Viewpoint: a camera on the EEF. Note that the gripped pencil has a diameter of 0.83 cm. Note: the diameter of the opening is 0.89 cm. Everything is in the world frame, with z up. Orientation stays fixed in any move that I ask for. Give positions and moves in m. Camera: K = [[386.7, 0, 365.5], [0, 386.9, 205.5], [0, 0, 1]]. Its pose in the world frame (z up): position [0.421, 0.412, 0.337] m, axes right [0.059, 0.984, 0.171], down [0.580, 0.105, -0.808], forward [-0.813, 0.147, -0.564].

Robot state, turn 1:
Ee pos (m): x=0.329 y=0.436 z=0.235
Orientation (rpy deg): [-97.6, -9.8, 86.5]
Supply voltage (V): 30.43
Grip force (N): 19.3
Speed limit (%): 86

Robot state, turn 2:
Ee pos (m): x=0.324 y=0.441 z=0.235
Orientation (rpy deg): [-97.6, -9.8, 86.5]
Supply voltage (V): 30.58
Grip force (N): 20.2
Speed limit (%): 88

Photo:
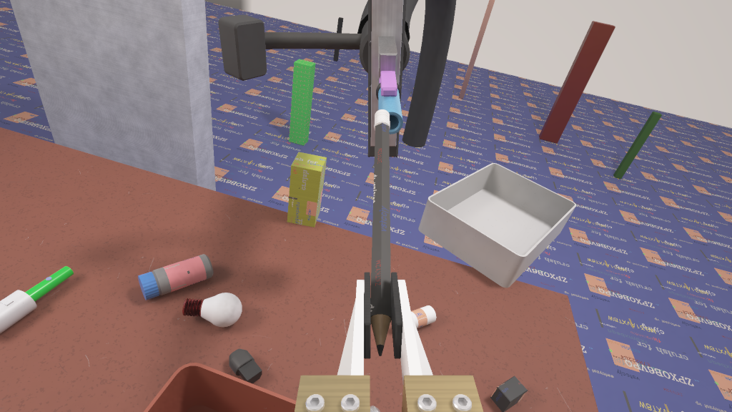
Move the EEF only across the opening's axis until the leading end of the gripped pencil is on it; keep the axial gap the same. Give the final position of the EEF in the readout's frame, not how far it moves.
x=0.324 y=0.447 z=0.230
